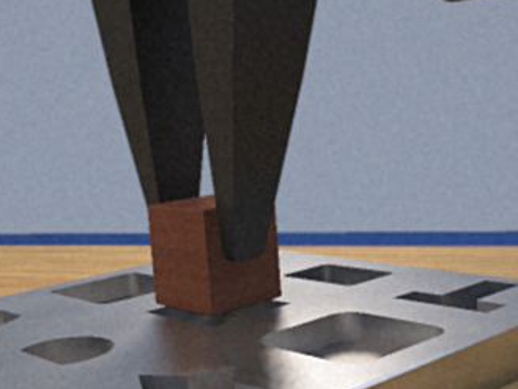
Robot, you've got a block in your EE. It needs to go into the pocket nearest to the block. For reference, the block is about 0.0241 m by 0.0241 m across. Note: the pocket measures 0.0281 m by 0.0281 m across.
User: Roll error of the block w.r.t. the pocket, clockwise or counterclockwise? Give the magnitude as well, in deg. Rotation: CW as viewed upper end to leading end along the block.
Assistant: 0°

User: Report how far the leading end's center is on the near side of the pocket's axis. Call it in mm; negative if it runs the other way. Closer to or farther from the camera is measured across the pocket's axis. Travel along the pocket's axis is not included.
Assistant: -0.1
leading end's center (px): x=218, y=300
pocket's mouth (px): x=217, y=307
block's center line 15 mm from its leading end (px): x=214, y=245
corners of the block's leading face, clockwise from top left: x=158, y=304, x=223, y=287, x=279, y=297, x=212, y=316
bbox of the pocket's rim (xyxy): [144, 290, 291, 327]
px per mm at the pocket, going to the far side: 0.9
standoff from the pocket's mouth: 1.8 mm
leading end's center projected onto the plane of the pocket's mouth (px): x=219, y=307
